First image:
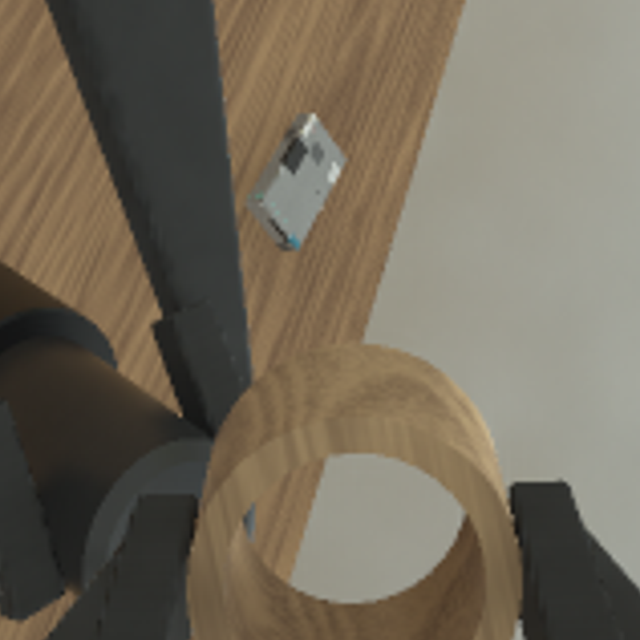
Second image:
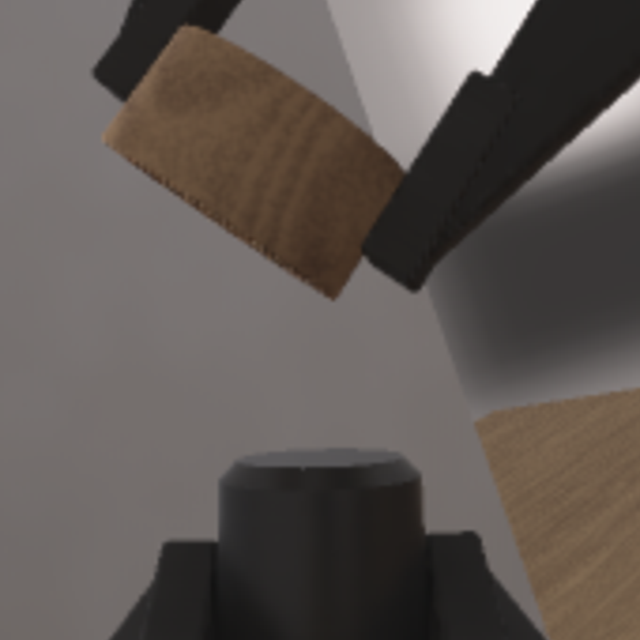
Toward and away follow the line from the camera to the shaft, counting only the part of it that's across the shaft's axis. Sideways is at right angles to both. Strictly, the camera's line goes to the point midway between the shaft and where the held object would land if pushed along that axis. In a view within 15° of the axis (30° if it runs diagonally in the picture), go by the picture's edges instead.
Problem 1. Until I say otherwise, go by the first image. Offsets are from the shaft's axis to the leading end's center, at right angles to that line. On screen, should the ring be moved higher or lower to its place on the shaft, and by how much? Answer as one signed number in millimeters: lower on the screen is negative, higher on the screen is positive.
-15.8 mm

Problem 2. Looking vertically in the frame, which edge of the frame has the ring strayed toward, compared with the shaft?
The top edge

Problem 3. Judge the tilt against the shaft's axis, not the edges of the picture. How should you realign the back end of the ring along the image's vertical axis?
Tilt it up

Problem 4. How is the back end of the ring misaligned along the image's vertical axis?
Tilted down

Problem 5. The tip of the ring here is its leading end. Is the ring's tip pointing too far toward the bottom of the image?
No

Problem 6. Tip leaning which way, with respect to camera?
Away from the camera.
